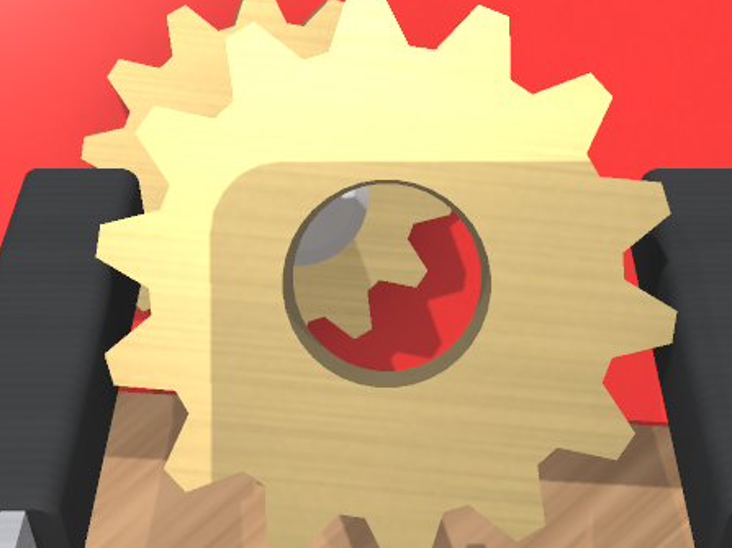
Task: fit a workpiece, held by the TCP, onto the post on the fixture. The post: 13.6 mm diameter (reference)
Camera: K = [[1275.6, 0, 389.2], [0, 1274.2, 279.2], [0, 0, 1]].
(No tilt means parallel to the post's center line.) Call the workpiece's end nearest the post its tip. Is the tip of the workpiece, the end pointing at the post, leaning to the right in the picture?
Yes

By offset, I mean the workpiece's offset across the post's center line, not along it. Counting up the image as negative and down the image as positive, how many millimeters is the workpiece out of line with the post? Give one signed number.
+6 mm

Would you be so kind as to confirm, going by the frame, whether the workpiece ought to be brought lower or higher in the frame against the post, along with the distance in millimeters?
Higher, 6 mm

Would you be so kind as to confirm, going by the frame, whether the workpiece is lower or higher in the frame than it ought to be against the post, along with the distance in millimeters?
Lower, 6 mm

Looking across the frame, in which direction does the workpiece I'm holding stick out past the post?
To the right.

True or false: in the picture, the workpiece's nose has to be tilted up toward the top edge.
True
